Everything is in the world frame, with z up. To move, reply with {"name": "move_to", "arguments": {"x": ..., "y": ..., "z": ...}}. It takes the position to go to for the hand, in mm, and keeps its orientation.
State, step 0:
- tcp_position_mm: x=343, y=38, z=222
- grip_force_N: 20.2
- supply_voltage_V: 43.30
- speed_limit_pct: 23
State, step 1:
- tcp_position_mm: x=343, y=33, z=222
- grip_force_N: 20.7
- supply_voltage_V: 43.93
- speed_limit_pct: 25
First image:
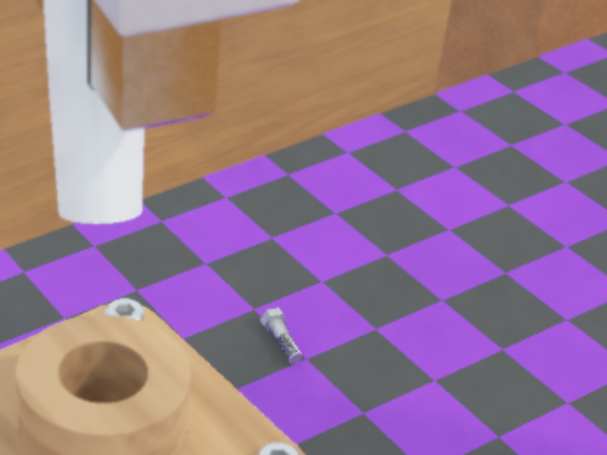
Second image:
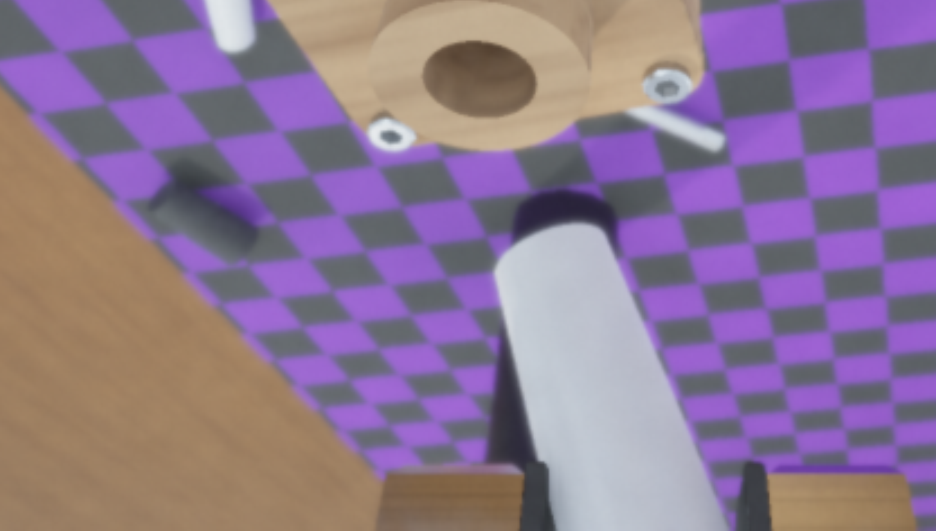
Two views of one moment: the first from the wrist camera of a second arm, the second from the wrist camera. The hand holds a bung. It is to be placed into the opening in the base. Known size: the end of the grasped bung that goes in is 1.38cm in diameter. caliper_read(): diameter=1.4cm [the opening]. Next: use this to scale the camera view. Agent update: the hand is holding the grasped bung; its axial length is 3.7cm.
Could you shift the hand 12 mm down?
{"name": "move_to", "arguments": {"x": 343, "y": 33, "z": 210}}
